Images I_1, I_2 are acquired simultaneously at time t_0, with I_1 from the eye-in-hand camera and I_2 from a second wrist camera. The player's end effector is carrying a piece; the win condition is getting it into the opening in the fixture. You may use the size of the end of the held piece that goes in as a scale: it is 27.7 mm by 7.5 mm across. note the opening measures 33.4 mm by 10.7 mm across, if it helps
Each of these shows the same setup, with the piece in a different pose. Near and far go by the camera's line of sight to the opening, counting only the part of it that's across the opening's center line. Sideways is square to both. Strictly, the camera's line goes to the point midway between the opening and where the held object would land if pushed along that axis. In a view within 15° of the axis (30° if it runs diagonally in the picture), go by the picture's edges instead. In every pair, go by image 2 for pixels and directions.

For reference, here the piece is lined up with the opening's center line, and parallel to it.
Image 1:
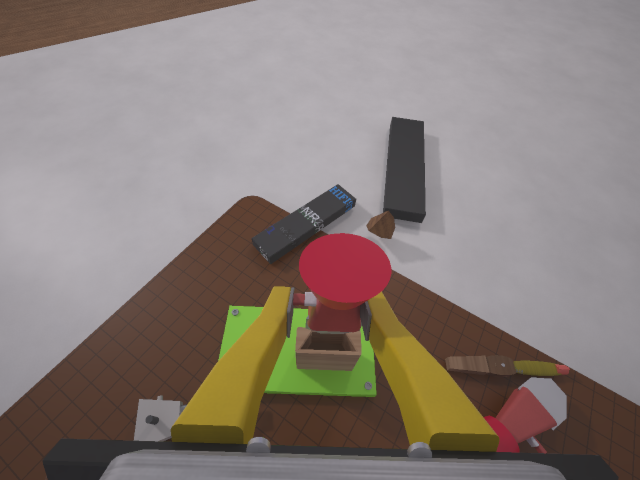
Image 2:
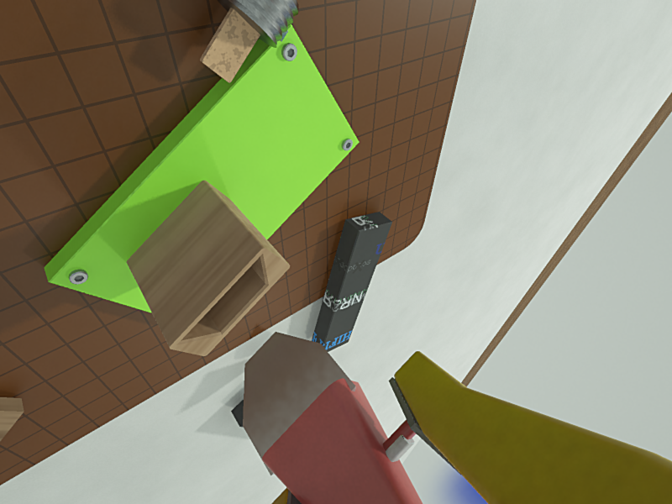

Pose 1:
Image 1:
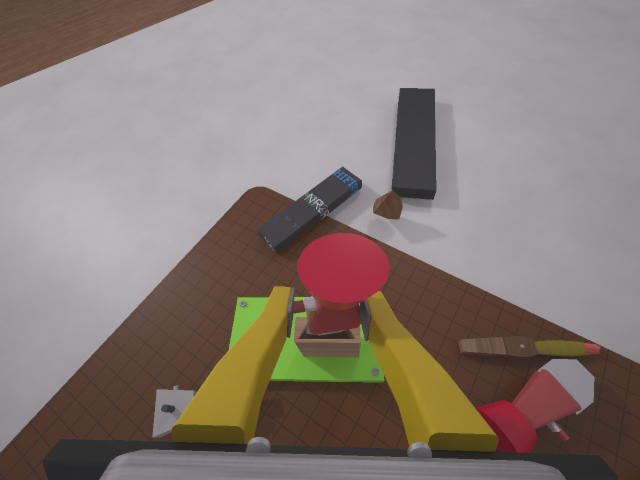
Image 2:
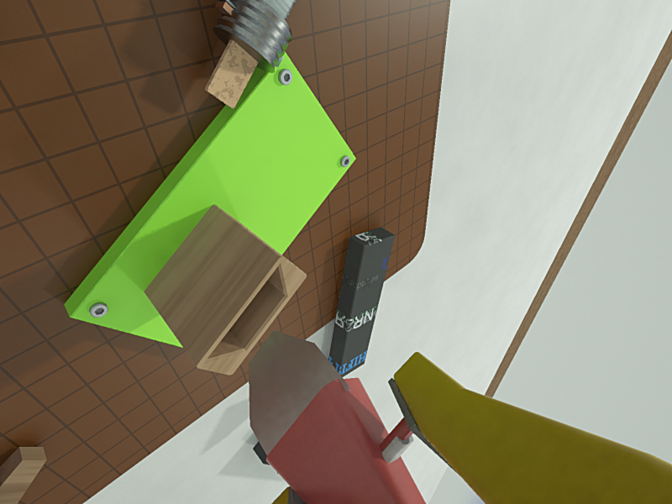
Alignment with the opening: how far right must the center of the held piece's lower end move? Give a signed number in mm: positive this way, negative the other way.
+3.5
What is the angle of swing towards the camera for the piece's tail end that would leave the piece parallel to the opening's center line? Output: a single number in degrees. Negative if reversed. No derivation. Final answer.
+5
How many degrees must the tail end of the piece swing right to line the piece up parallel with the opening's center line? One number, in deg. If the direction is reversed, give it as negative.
+6
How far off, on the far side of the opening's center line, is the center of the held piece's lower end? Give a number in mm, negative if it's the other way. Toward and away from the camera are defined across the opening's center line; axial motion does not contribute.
-3.4
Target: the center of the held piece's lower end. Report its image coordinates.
[264, 347]
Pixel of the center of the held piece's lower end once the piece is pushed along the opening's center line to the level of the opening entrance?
[241, 321]
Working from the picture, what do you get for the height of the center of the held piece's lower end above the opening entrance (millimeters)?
12.5

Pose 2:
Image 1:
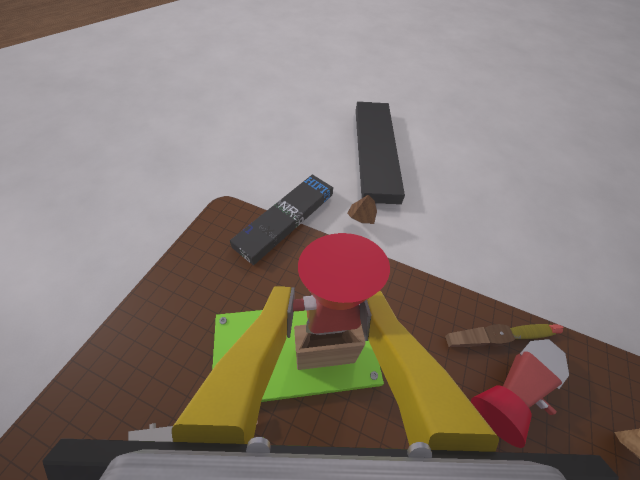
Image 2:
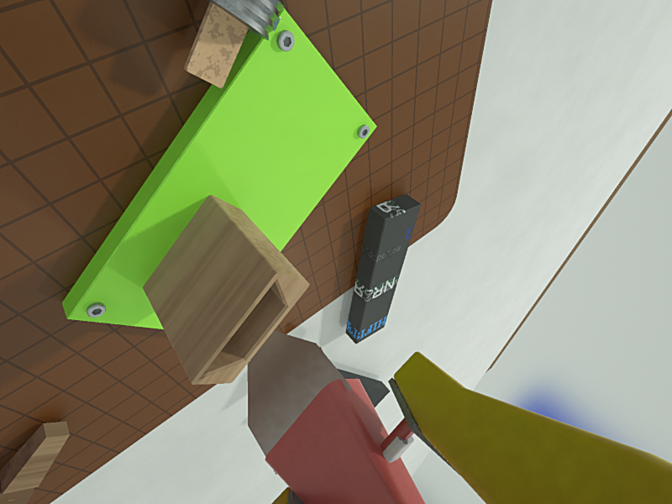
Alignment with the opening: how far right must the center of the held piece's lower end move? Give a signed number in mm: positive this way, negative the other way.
-0.3
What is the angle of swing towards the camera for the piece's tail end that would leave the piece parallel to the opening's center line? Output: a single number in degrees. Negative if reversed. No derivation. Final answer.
0
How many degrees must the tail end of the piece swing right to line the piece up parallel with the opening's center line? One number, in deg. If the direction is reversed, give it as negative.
0
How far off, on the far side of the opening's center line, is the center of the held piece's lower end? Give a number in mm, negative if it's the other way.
+0.5
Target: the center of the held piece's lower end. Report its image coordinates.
[264, 347]
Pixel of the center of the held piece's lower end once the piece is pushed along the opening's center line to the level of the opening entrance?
[254, 332]
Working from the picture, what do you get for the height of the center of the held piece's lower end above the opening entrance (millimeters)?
5.9

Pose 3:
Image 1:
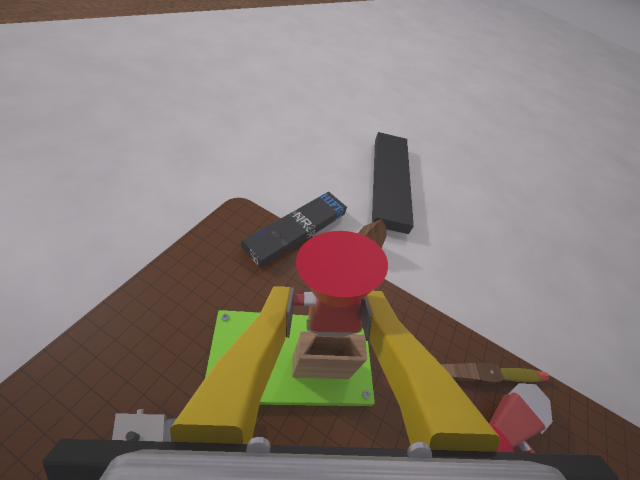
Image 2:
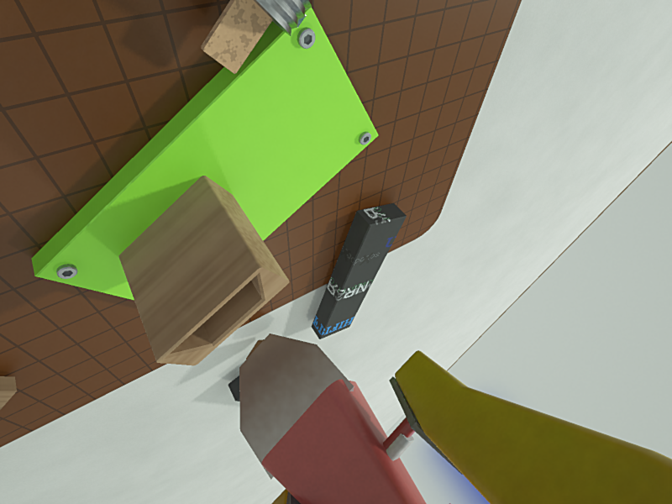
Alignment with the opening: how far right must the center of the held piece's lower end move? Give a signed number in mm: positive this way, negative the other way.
-3.8
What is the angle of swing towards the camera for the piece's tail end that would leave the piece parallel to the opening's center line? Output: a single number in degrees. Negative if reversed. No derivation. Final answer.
-5
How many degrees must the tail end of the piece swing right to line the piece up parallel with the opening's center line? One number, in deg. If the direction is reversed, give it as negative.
-8
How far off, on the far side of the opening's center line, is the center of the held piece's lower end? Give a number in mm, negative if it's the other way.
+0.6
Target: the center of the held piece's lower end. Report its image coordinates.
[257, 351]
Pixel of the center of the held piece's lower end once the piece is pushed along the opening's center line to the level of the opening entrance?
[238, 314]
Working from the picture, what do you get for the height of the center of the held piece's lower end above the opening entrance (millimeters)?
12.7
